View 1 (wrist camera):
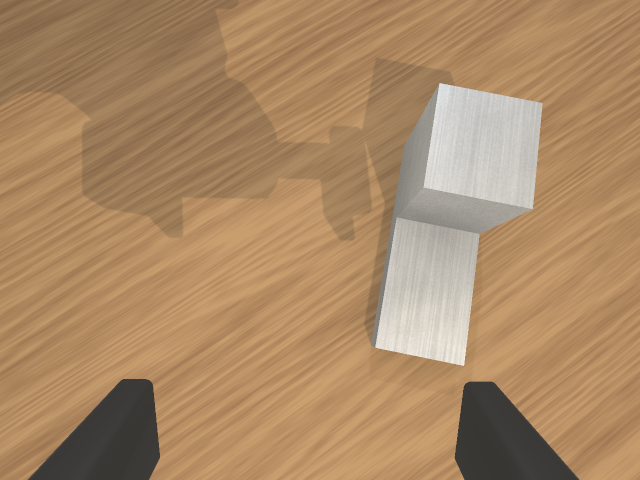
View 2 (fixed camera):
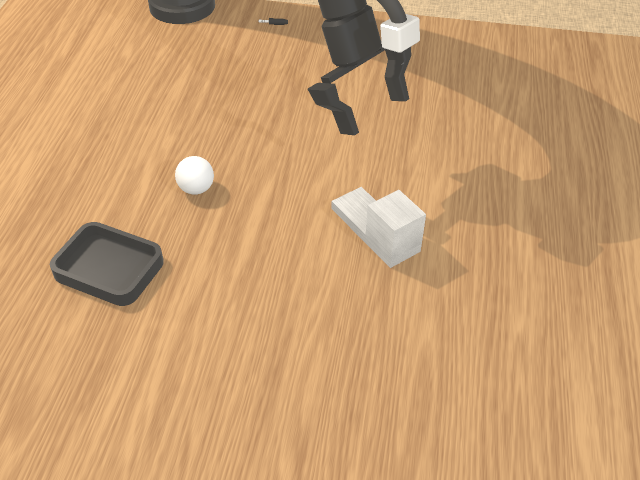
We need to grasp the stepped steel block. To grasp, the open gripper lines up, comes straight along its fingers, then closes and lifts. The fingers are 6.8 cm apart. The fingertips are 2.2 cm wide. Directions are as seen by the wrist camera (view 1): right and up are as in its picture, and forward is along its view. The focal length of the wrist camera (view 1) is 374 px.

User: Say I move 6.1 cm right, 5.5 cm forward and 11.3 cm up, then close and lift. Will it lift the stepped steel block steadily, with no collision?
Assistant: No.

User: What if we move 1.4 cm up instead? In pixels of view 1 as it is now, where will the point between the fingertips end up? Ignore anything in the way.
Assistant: (309, 361)

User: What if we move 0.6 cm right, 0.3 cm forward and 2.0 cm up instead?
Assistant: (336, 331)
